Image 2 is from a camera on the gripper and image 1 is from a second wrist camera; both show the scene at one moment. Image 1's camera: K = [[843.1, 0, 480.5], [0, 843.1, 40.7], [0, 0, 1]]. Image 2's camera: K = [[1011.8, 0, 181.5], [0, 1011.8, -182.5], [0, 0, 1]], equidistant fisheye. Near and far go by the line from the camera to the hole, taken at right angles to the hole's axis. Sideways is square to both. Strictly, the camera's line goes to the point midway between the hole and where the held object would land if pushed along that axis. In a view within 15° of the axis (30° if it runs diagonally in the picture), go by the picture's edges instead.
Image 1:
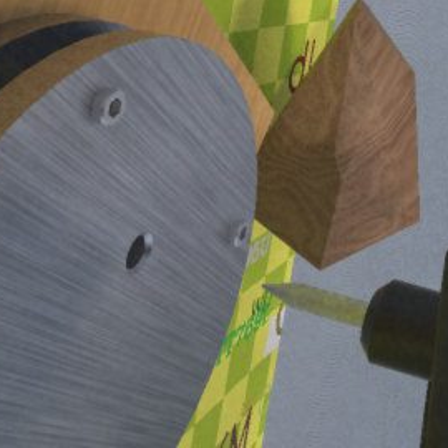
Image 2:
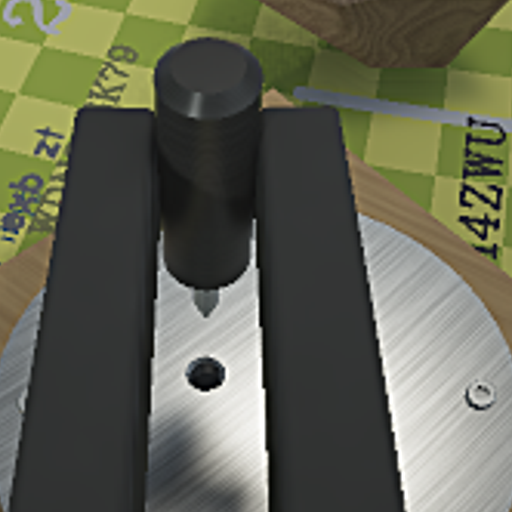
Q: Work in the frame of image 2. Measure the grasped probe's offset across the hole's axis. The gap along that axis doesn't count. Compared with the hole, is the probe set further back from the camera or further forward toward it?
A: Further back
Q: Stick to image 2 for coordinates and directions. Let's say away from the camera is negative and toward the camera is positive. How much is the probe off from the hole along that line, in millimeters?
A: -0.7 mm
